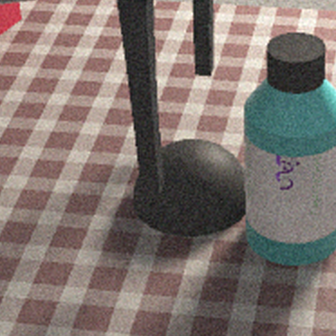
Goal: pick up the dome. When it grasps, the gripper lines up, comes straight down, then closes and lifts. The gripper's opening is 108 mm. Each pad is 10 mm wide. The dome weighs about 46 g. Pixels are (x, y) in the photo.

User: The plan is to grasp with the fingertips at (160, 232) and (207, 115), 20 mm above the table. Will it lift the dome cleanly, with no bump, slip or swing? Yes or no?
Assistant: No
